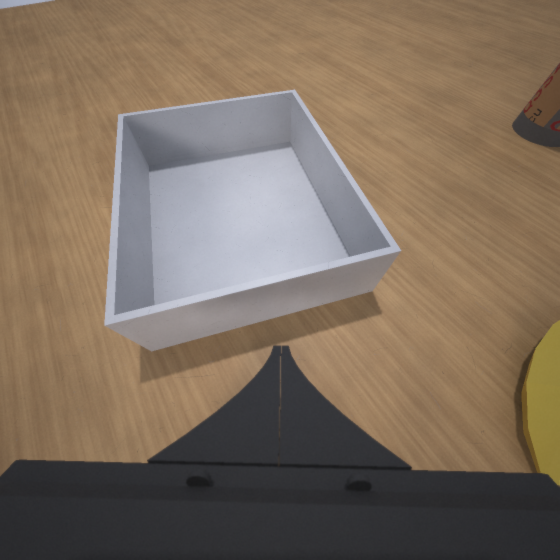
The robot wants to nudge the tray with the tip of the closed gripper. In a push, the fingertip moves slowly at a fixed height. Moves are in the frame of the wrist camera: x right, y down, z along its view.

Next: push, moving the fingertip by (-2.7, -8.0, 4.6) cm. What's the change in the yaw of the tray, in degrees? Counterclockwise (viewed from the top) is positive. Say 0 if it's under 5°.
0

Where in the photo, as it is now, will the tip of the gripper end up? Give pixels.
(237, 201)
